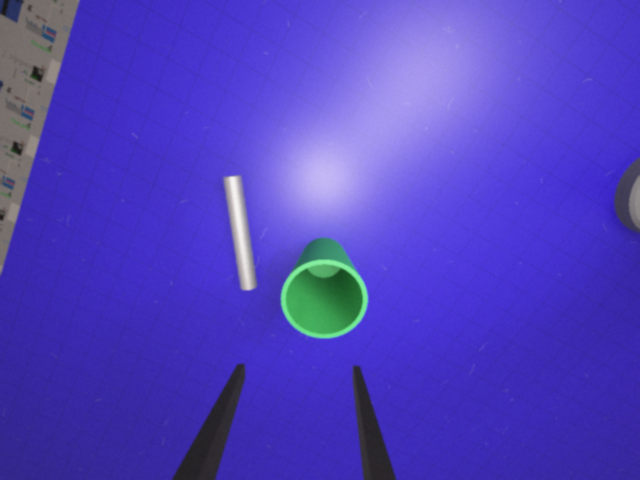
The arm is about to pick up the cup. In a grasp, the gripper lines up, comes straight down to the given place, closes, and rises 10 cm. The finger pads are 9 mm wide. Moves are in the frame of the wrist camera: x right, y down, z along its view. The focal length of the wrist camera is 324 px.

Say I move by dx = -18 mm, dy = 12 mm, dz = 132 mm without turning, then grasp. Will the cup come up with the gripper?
No

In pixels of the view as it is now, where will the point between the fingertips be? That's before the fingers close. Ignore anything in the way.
[288, 324]

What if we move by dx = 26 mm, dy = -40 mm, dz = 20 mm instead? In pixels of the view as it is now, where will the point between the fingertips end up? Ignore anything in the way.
[347, 283]

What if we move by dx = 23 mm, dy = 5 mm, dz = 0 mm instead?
[346, 379]

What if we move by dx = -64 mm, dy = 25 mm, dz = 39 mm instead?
[198, 385]

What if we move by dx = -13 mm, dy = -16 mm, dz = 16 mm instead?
[276, 329]

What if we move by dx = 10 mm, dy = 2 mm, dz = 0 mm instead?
[319, 374]

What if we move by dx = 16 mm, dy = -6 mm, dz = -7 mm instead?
[331, 363]

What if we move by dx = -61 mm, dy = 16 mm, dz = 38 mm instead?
[204, 371]

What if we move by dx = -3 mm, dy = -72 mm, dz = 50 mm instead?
[298, 228]
